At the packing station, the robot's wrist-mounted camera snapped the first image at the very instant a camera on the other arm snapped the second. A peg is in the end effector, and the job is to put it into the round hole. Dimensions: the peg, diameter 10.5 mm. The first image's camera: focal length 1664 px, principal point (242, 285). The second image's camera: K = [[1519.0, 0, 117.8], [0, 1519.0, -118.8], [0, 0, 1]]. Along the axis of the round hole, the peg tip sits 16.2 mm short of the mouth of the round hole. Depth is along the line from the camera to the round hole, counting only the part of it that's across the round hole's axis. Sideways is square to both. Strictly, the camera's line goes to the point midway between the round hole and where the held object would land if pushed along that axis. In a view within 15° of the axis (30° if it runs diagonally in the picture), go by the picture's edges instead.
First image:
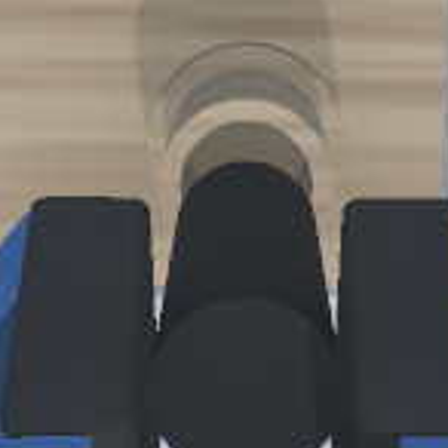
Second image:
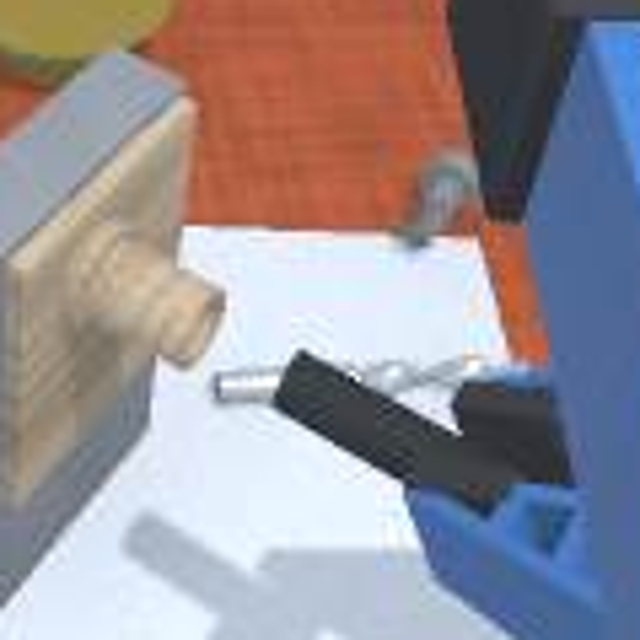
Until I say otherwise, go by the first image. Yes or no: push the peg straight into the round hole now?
Yes. It's lined up and straight, so push it straight in.
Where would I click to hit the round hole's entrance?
(246, 186)
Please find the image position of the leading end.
(246, 229)
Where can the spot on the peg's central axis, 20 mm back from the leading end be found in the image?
(245, 304)
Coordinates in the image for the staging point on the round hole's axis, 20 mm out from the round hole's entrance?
(246, 243)
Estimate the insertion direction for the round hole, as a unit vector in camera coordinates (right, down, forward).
[0.00, -0.27, 0.96]
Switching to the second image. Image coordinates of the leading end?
(288, 380)
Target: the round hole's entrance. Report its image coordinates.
(203, 330)
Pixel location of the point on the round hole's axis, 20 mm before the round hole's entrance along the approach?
(309, 391)
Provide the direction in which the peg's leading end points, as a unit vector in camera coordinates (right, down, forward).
[-0.82, -0.34, 0.45]
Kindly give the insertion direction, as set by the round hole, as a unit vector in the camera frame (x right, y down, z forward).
[-0.82, -0.35, 0.45]
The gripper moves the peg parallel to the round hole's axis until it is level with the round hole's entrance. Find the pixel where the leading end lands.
(203, 331)
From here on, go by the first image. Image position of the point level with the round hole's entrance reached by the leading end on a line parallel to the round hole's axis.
(246, 184)
